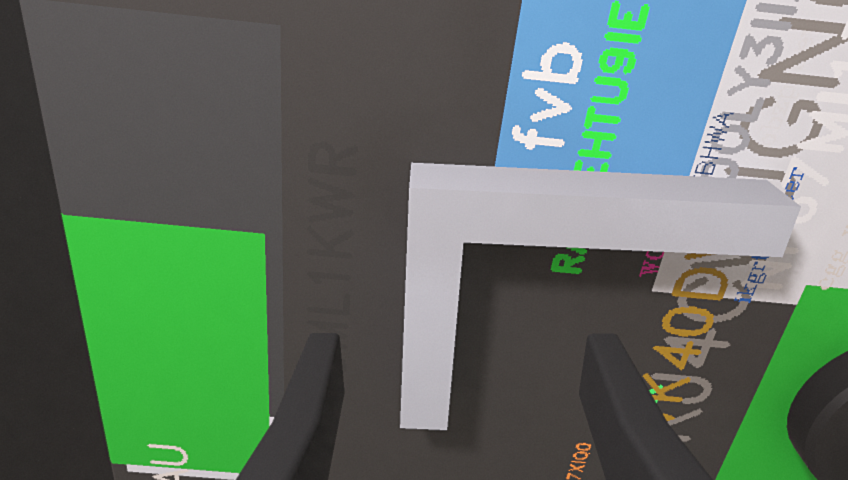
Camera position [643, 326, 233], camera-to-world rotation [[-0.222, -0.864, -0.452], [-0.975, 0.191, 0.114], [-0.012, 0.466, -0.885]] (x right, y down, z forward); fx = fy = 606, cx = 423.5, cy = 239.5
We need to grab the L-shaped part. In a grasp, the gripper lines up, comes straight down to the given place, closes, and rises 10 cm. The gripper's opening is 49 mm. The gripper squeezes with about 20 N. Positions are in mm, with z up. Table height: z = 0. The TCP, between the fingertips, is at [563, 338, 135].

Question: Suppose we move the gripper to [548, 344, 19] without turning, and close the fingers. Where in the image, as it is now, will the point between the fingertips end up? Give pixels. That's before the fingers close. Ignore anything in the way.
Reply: [439, 202]

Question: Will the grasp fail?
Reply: Yes

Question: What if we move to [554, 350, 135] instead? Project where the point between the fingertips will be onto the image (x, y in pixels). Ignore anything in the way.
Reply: [413, 405]

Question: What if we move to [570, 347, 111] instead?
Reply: [413, 284]

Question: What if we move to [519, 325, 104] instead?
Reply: [531, 405]

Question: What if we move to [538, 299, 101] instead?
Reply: [617, 328]

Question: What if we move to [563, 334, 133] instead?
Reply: [478, 354]

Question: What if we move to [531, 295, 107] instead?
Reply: [639, 360]

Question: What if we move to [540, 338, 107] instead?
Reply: [474, 362]
